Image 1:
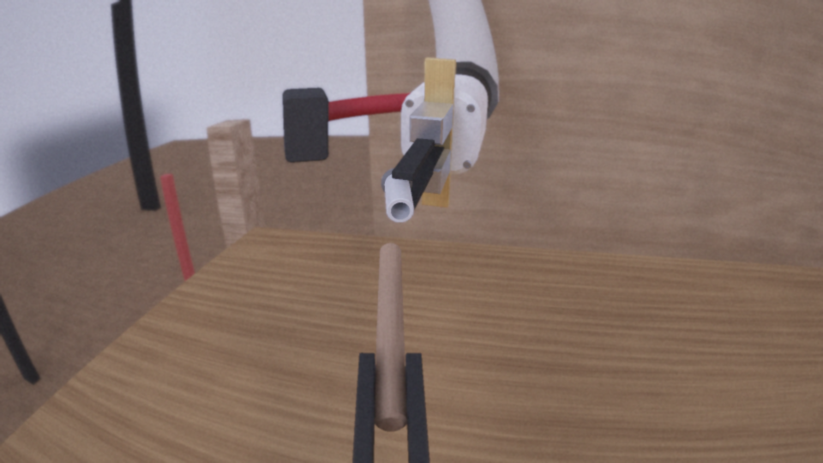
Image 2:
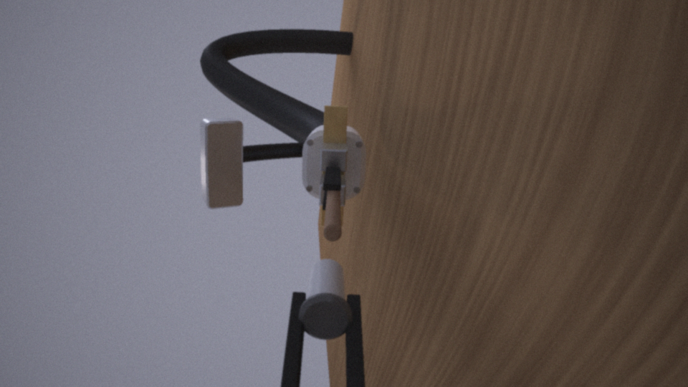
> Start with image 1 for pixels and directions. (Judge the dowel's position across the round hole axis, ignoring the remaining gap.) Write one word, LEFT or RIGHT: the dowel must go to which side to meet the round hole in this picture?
RIGHT
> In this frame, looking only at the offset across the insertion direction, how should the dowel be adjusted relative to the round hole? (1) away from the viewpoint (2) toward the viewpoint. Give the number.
2
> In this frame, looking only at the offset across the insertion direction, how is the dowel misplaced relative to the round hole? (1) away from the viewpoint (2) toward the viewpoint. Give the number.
1
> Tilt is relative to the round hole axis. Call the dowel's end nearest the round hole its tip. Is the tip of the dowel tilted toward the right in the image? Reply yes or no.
yes
